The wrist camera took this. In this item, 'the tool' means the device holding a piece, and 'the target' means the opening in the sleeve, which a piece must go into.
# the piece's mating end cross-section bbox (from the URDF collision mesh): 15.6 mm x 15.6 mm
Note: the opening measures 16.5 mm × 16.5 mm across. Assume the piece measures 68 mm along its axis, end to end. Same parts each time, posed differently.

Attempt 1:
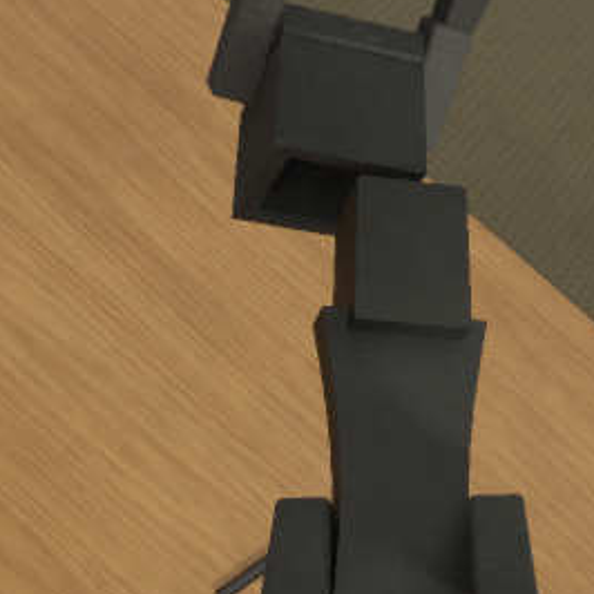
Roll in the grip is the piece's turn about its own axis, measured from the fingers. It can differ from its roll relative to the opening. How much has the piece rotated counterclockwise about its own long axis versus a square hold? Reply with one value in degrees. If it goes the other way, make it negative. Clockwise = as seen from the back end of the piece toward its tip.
-15
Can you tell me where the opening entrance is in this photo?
(326, 197)
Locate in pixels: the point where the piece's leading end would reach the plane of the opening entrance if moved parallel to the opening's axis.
(399, 188)
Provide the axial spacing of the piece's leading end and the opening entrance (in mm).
2.6 mm

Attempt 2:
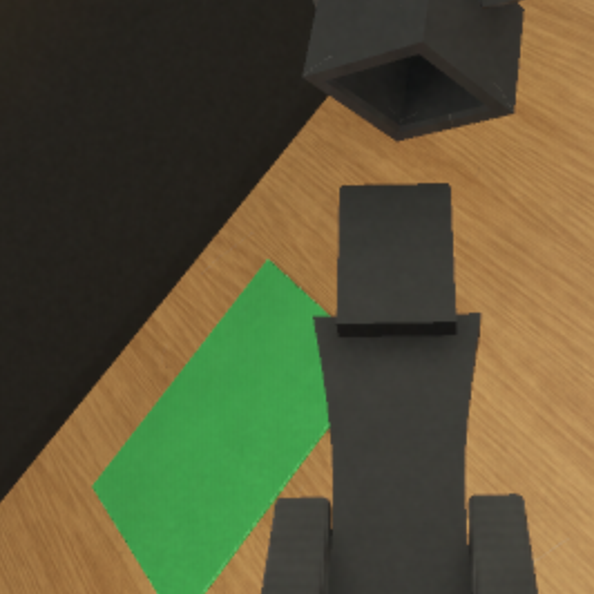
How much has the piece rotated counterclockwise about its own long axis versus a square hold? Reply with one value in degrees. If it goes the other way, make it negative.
0
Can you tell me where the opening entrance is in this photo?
(408, 95)
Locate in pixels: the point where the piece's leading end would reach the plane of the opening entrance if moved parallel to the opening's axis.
(410, 112)
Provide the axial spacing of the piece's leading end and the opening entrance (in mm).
16.2 mm

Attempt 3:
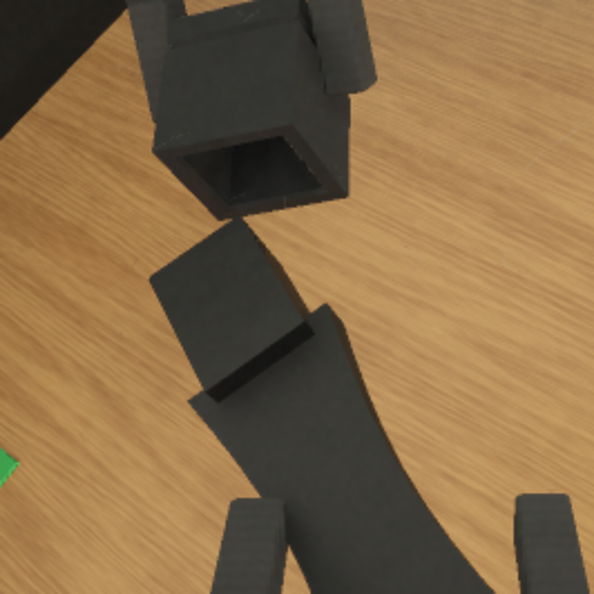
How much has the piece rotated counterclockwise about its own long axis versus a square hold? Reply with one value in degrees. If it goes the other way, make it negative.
18
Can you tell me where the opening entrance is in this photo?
(253, 175)
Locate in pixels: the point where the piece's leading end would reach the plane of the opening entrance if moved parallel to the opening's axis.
(223, 181)
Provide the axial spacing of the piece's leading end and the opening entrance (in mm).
14.6 mm

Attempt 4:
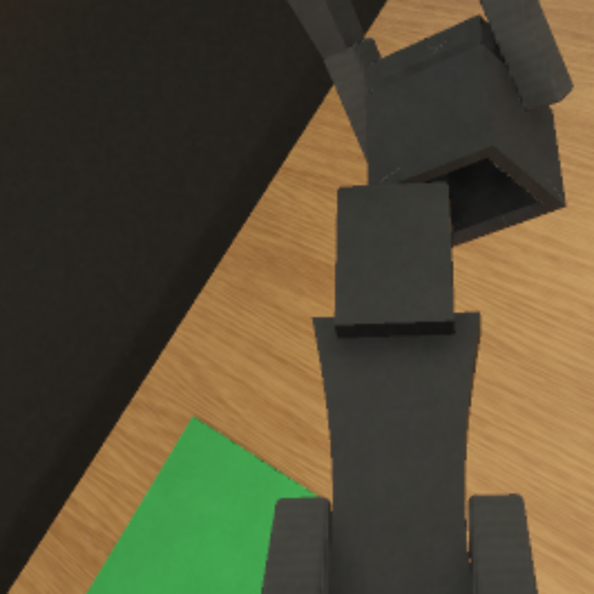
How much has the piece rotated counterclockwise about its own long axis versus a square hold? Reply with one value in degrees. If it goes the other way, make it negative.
2
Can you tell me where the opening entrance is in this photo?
(468, 200)
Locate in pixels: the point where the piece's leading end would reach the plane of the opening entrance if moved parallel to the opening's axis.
(394, 165)
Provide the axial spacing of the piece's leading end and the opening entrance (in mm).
7.7 mm

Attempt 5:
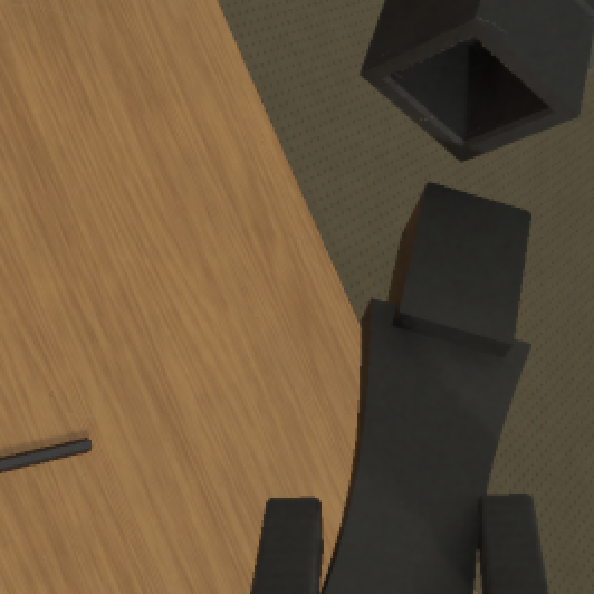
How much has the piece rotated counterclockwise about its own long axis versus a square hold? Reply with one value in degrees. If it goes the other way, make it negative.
-14
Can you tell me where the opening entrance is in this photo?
(467, 95)
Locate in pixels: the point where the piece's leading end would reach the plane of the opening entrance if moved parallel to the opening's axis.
(478, 164)
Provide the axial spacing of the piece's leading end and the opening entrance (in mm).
10.5 mm

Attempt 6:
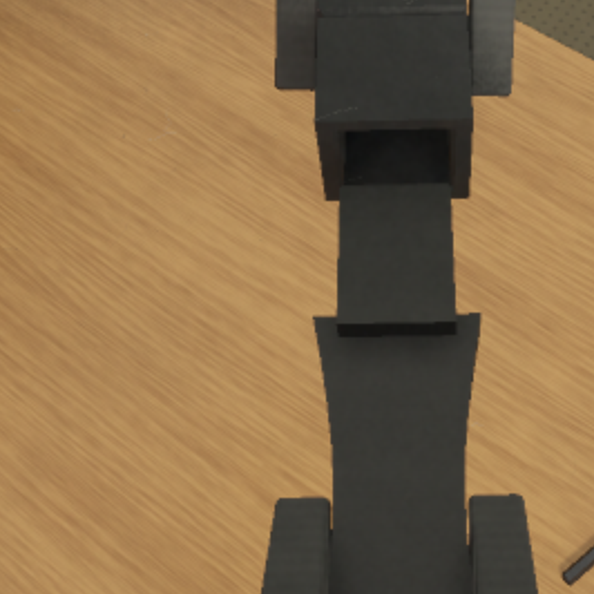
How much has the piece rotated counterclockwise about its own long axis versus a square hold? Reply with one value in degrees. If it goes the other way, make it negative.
0
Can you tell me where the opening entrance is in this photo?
(395, 162)
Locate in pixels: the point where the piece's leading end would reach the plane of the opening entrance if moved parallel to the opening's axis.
(395, 162)
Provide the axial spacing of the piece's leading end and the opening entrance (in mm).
8.1 mm

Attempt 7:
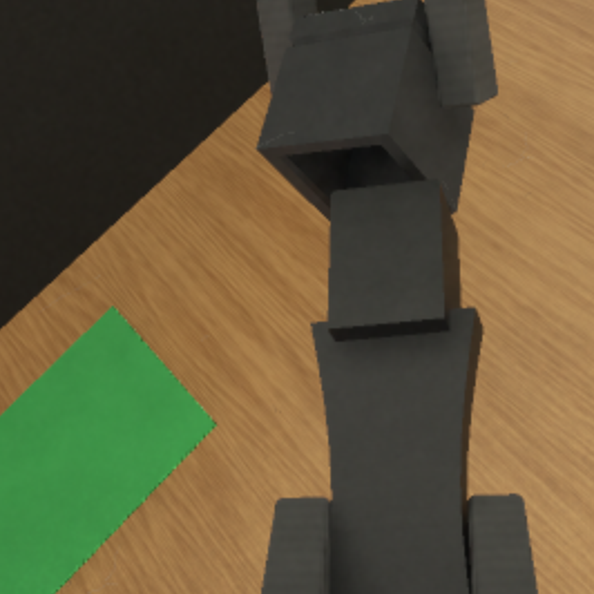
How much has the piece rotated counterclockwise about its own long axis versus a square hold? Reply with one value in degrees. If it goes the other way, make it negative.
11
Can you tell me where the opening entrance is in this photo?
(357, 181)
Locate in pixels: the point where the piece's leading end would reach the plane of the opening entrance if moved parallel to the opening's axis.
(402, 180)
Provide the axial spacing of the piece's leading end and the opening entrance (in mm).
4.9 mm

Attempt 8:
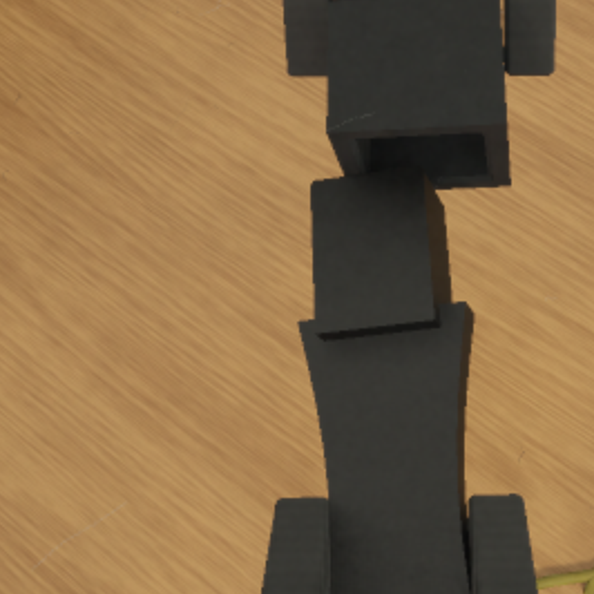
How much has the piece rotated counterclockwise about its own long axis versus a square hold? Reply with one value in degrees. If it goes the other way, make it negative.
11
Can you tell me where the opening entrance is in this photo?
(424, 161)
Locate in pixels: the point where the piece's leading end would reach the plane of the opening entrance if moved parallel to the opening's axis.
(379, 187)
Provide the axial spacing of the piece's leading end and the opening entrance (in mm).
0.6 mm
